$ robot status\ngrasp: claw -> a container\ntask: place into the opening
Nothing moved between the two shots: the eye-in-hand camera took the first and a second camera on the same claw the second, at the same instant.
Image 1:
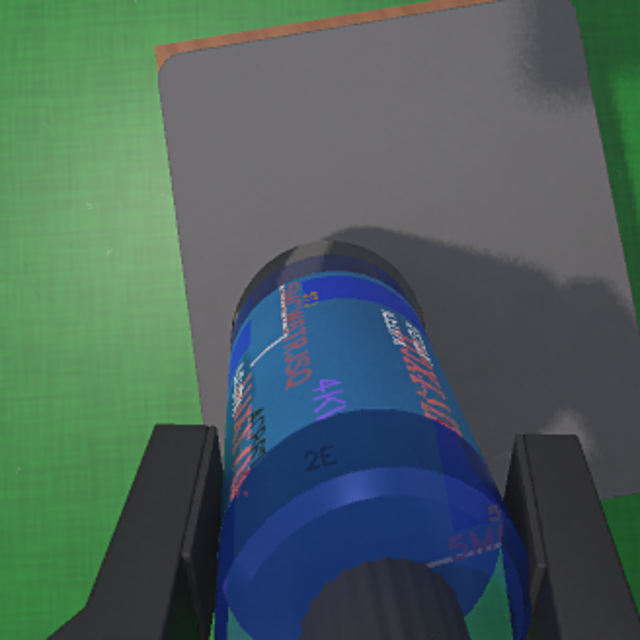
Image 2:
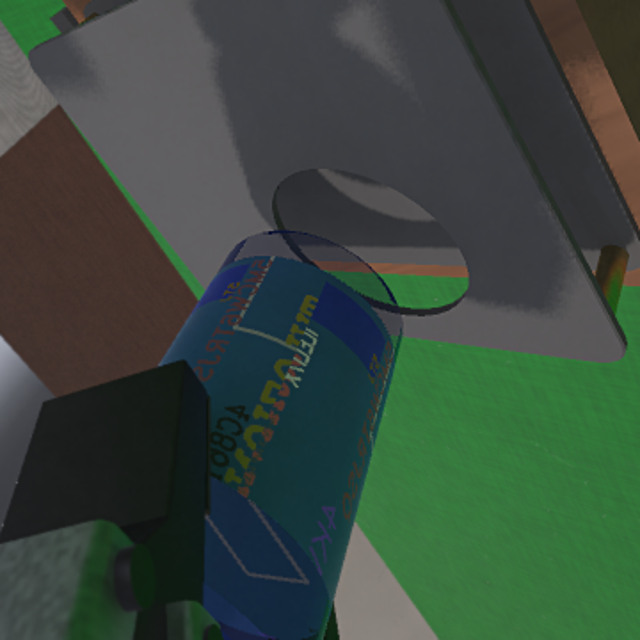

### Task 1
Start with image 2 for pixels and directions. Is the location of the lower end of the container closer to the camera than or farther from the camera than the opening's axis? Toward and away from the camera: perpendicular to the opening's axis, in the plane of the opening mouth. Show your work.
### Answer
Image 2: leading end at [309, 300], opening at [362, 245]
Image 1: leading end at [325, 340], opening at [328, 341]
Let g be the gap along the axis, d the offset away from image 2's camera, and s the offset to the right in image 2
s ≈ -3.9 mm
In image 2 it looks 15.3 mm out along the axis: 0.83 g + 0.55 d + 0.01 s = 15.3
In image 1 it looks -0.6 mm across the axis (right is positive): -0.9 d - 0.44 s = -0.6
Solving: g = 16.8 mm, d = 2.6 mm
=> farther

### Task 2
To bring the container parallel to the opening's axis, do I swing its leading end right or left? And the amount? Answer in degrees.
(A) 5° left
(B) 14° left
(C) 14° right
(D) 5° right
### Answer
D

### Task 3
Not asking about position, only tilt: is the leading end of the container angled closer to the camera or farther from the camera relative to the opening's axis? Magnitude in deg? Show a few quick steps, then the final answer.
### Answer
If it were straight, the container would be seen about 62° from end-on
It's seen about 47° from end-on
Its rear end leans 62 - 47 = 15° closer to the camera, so its leading end points farther from the camera
=> farther, 15°
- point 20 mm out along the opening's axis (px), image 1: [322, 369]
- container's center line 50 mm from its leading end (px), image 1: [360, 525]
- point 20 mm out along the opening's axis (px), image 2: [322, 318]
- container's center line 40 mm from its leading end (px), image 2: [235, 469]
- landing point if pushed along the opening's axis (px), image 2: [343, 241]
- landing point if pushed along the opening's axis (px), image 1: [330, 320]

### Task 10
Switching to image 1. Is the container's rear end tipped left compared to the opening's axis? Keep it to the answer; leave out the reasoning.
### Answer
no

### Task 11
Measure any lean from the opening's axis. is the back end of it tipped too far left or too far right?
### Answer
right
